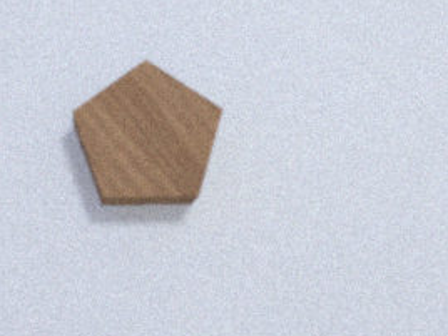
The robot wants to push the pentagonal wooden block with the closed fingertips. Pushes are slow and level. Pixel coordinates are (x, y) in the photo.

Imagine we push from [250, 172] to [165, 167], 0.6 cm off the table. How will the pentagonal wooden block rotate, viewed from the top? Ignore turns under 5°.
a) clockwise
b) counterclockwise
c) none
a
